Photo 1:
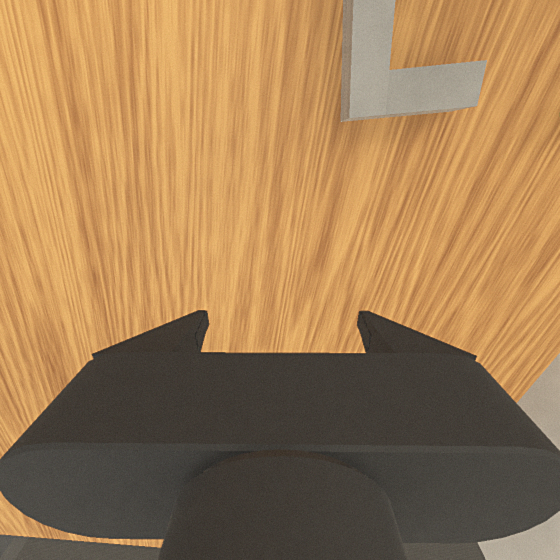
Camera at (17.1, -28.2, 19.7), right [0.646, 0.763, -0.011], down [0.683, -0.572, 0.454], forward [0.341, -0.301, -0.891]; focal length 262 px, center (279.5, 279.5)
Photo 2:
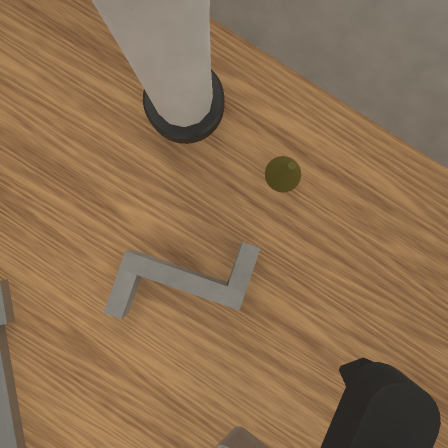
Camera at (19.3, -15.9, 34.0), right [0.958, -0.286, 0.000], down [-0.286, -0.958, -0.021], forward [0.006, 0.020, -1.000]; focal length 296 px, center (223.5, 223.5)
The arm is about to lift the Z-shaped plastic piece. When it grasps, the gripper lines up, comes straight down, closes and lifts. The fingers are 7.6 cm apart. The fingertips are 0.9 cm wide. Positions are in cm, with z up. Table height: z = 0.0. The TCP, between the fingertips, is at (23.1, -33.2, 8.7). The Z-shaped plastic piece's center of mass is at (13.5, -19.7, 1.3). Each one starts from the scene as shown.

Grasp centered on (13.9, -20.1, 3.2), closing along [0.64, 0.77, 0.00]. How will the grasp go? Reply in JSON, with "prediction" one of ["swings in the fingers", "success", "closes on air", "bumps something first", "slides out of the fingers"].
{"prediction": "closes on air"}

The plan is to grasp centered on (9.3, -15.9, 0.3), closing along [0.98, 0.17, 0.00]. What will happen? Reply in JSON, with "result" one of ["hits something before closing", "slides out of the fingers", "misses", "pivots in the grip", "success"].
{"result": "slides out of the fingers"}
